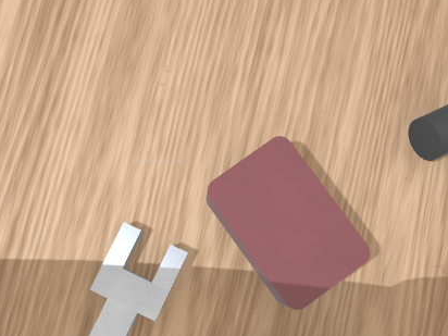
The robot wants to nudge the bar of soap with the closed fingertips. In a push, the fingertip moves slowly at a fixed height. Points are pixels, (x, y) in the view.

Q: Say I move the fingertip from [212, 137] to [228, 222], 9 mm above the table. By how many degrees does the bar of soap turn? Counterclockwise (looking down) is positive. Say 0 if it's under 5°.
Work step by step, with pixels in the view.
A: In the view, it goes mostly down.
The center of mass is at [283, 224].
The push's line passes left of the center of mass.
Pushing down, left of the center of mass, turns it counterclockwise.
Answer: 30
